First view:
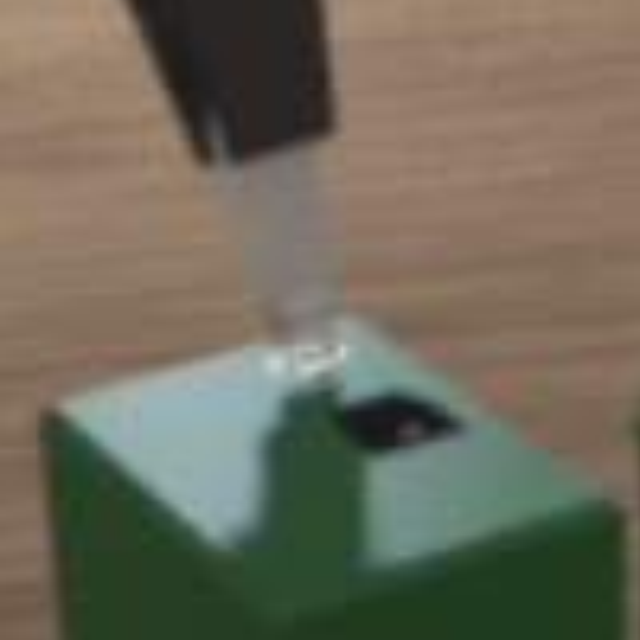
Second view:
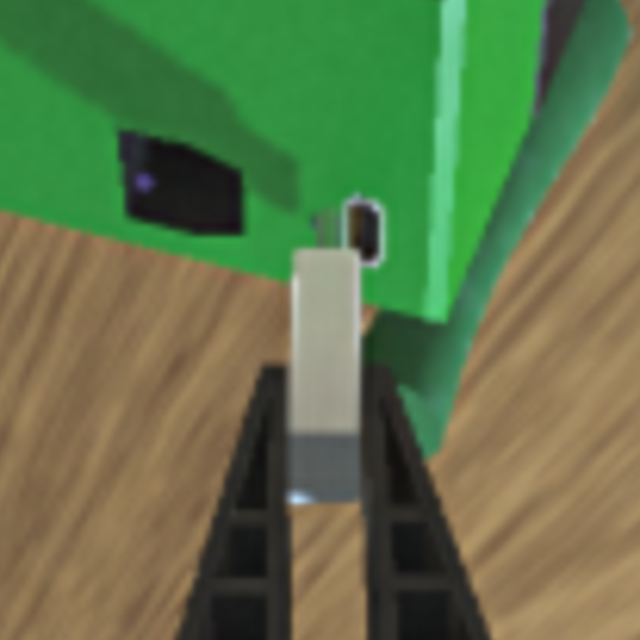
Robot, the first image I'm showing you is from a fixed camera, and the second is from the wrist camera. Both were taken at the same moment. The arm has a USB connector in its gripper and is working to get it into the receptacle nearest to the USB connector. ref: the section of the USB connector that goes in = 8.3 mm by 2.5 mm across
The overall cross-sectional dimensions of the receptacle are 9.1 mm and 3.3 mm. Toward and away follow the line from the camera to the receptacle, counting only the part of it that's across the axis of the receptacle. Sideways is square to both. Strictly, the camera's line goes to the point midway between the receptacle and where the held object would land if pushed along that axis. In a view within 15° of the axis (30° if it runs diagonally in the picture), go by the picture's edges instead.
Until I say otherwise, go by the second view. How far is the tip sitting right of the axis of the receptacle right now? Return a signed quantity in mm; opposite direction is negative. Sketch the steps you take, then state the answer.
Tip at (329, 236), receptacle at (363, 232)
Gap along the axis ≈ 3.4 mm
Pushed straight in, it lands at (340, 216)
Its miss has a component of 28.2 px left
Scale that way ≈ 9.56 px/mm
Offset = 28.2 / 9.56 = 2.9 mm
Answer: -2.9
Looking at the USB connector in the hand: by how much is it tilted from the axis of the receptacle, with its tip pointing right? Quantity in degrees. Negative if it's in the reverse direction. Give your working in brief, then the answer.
Tip at (329, 236)
30 mm back along its center line: (324, 463)
If it were straight, that would be at (219, 450)
The difference has a component of 99.2 px right
At about 10.98 px/mm, that's 99.2 / 10.98 = 9.0 mm
Its tail end leans asin(9.0 / 30) = 17° that way, so its tip points left
Answer: -17
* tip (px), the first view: (305, 344)
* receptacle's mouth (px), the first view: (308, 358)
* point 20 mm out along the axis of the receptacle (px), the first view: (300, 208)
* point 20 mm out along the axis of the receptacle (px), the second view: (296, 367)
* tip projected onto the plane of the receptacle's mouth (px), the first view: (307, 369)
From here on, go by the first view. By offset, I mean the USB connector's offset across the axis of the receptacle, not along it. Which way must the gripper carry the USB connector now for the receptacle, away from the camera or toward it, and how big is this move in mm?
Away from the camera, 3.0 mm.
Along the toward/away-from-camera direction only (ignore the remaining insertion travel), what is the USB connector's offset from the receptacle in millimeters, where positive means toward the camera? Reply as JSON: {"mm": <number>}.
{"mm": 3.0}
